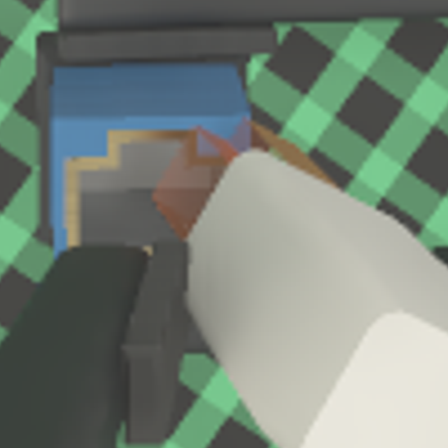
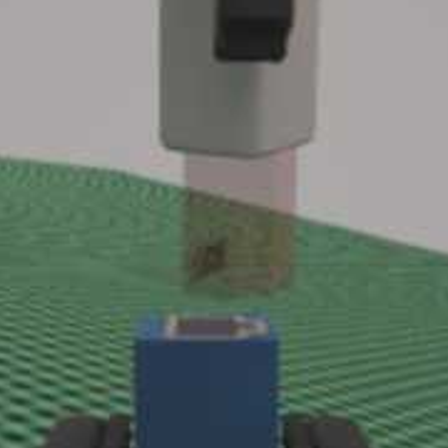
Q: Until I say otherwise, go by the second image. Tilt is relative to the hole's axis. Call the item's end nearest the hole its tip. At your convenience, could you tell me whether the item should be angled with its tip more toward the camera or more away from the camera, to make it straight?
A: Toward

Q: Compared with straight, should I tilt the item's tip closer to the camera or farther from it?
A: Closer to the camera.

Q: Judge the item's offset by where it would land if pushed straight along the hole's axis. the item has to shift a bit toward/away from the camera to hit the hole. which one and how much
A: away, 6.1 mm

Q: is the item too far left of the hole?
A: no
